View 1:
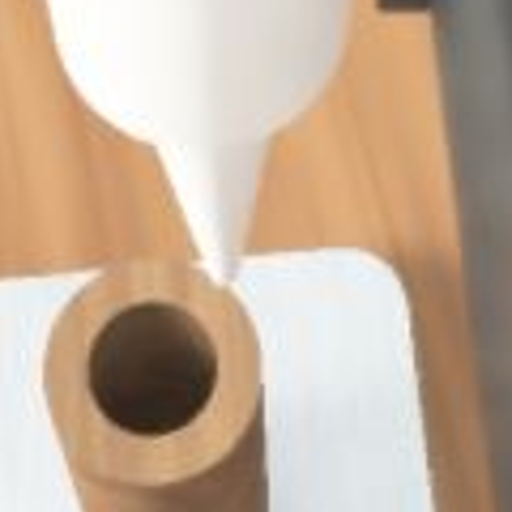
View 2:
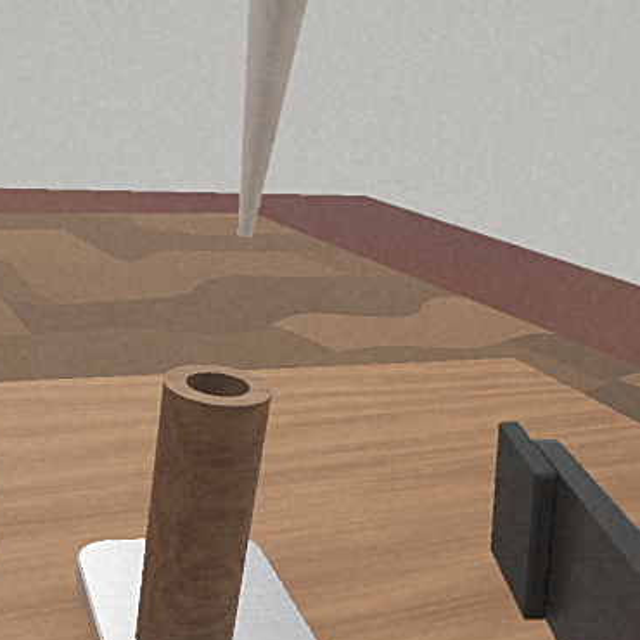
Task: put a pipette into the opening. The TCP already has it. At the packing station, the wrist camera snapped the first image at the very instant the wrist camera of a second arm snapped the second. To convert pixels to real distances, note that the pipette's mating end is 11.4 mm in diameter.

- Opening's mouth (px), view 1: (152, 367)
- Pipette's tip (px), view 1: (225, 271)
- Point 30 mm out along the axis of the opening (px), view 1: (132, 259)
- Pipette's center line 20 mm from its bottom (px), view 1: (217, 183)
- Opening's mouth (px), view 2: (218, 384)
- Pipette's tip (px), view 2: (244, 236)
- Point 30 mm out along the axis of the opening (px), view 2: (239, 223)
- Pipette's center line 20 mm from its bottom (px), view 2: (262, 110)
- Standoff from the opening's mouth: 29.4 mm
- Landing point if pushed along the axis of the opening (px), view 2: (222, 399)
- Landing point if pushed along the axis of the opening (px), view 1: (233, 376)

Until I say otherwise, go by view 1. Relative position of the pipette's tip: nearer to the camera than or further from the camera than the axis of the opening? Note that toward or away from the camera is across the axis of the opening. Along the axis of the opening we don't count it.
Nearer

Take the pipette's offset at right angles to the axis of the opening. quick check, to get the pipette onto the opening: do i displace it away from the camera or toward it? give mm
away from the camera, 1.9 mm

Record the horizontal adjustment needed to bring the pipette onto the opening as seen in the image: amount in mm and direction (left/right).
7.3 mm left

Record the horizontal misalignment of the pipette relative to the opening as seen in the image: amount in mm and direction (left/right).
7.3 mm right

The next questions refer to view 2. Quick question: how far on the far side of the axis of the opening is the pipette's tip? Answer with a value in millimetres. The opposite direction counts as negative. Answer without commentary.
-7.4

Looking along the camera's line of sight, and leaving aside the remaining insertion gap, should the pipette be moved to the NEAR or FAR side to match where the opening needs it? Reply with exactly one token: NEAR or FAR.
FAR
